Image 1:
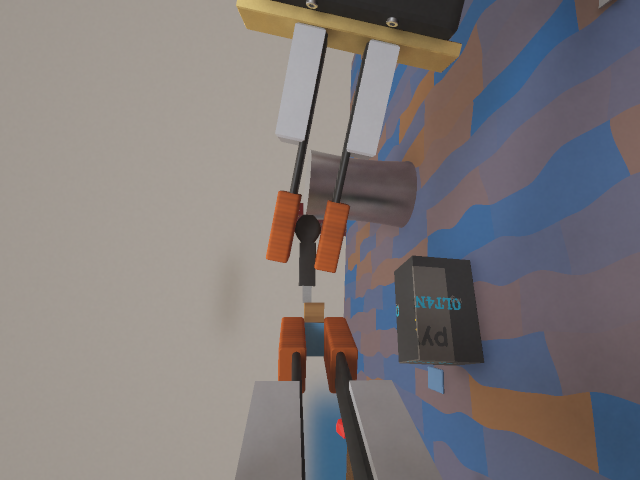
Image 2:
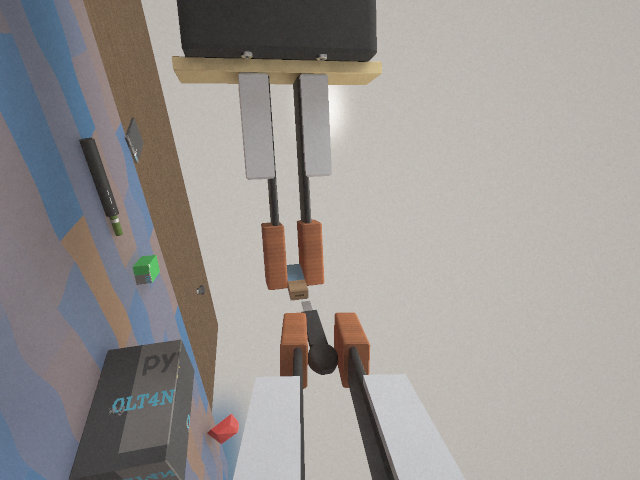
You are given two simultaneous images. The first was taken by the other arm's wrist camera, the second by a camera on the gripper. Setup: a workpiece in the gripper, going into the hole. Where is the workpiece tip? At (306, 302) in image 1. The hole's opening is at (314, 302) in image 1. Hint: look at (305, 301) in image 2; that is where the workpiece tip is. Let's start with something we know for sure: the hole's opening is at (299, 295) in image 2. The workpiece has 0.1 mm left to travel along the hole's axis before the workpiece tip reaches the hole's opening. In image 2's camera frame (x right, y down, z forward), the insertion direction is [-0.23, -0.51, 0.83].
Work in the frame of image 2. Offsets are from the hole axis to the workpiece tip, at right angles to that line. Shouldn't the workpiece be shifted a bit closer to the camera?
Yes
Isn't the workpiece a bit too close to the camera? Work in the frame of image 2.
No
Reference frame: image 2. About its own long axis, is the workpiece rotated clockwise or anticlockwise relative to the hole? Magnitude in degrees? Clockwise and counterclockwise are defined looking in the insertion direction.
Can't tell exactly from this view: somewhere between 4° clockwise and 31° anticlockwise. I'd look again from closer, or from another side.
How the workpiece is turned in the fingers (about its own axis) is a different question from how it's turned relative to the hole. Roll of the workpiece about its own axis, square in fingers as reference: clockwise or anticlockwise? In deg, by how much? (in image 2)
Can't tell exactly from this view: somewhere between 10° clockwise and 25° anticlockwise. I'd look again from closer, or from another side.
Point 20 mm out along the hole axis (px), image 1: (314, 261)
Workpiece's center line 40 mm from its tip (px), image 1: (307, 223)
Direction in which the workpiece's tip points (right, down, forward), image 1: [0.00, 0.97, -0.23]
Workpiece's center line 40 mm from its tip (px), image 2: (324, 363)
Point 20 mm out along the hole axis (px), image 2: (307, 323)
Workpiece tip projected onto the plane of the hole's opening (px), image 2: (305, 301)
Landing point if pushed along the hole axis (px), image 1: (306, 303)
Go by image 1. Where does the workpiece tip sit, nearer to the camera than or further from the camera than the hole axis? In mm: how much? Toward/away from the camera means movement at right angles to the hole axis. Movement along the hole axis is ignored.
Further, 4.4 mm
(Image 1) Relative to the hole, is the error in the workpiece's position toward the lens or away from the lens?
Away from the lens
